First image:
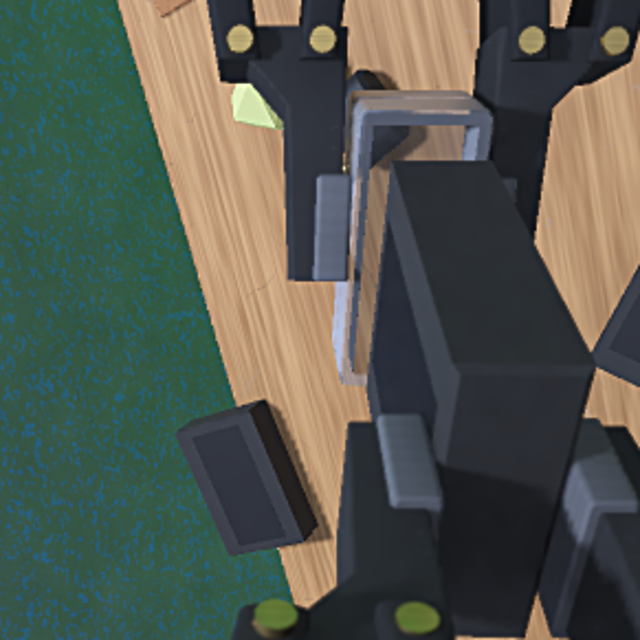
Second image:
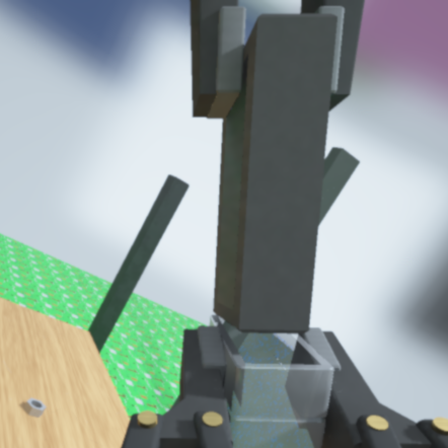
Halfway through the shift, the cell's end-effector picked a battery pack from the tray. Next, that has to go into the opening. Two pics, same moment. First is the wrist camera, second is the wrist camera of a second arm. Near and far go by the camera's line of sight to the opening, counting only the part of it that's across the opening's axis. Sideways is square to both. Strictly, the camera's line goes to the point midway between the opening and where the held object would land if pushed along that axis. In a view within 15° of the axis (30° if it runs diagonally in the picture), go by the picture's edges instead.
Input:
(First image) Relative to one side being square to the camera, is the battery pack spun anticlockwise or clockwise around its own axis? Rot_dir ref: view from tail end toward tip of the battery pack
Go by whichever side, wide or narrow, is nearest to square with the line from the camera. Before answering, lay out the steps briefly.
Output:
Across its tip, its midline runs from (382, 280) to (465, 281)
Square to the camera, that would run from (384, 294) to (464, 267)
So it's rolled about 22° clockwise
Answer: clockwise

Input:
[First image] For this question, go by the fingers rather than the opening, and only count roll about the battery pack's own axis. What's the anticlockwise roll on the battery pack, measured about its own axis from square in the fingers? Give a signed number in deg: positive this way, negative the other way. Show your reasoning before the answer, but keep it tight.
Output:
Across its tip, its midline runs from (382, 280) to (465, 281)
Square in the fingers, that would run from (382, 280) to (465, 281)
So it's rolled about 0°
Answer: 0

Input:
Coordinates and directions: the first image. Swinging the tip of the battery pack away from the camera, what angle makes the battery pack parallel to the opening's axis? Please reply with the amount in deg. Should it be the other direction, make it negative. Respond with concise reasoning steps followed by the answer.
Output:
If it were straight, the battery pack would be seen about 20° from end-on
It's seen about 27° from end-on
Its tail end leans 27 - 20 = 7° further from the camera, so its tip points nearer to the camera
Answer: +7

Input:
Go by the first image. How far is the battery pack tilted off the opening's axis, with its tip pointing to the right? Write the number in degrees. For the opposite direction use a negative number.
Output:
+4

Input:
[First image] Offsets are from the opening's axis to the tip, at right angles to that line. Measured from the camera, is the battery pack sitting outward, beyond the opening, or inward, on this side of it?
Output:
Outward

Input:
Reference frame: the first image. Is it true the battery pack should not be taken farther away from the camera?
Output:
Yes
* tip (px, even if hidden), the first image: (423, 281)
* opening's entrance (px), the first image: (412, 258)
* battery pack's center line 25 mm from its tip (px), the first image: (442, 346)
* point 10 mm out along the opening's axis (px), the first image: (419, 274)
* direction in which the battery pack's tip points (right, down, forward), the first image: [0.04, -0.62, 0.79]
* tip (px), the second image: (253, 322)
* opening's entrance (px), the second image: (261, 336)
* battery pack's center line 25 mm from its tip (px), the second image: (258, 237)
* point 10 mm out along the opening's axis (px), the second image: (265, 303)
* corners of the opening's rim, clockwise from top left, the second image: (217, 316), (273, 317), (322, 364), (245, 363)
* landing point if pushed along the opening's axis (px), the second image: (252, 333)
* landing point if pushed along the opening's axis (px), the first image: (421, 276)

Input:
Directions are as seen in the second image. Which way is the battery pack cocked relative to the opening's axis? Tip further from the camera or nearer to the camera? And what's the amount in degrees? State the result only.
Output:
8° nearer
